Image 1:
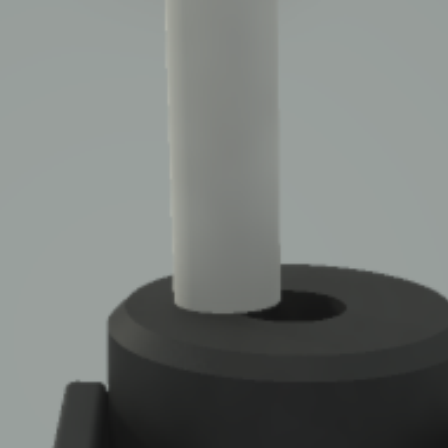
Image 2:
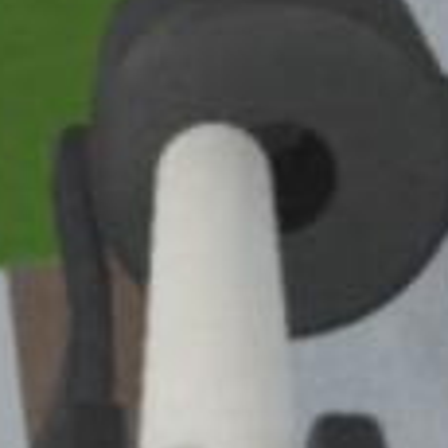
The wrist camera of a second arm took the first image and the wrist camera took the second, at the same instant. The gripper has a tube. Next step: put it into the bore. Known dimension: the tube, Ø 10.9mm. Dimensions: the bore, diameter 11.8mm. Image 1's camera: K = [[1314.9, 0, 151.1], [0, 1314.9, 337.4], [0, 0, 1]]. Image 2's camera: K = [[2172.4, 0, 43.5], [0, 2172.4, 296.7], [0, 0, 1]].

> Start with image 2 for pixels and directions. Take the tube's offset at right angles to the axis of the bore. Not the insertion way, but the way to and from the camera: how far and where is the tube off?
1.3 mm too close to the camera

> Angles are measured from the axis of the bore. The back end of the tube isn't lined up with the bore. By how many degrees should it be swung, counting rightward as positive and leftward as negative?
+2°

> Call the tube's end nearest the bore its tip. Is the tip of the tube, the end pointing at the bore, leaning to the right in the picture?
Yes

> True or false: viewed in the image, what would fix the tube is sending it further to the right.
True

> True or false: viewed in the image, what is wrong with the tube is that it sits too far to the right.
False

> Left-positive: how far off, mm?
6.2 mm

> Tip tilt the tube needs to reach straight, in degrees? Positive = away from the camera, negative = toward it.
-2°
